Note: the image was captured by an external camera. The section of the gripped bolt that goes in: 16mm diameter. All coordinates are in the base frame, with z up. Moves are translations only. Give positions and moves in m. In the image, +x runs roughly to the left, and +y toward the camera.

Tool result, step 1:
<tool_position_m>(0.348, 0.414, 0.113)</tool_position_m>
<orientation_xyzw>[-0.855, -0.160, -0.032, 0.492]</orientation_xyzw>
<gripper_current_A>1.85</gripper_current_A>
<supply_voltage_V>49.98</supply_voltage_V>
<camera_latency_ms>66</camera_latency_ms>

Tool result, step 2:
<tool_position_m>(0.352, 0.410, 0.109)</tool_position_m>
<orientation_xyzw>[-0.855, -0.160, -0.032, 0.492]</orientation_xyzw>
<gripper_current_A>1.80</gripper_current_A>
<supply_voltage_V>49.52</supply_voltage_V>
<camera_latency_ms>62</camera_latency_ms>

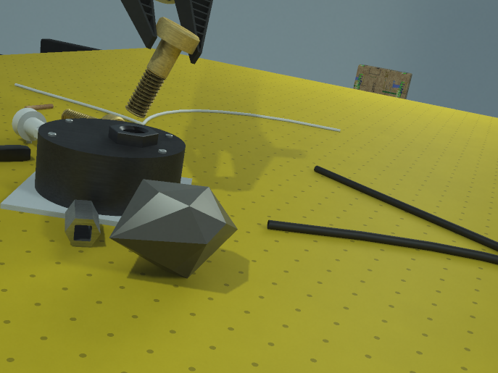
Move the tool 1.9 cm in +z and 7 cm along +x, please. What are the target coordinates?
(0.422, 0.410, 0.128)
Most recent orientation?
[-0.855, -0.160, -0.032, 0.492]
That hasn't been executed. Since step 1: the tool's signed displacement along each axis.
(0.004, -0.004, -0.004)
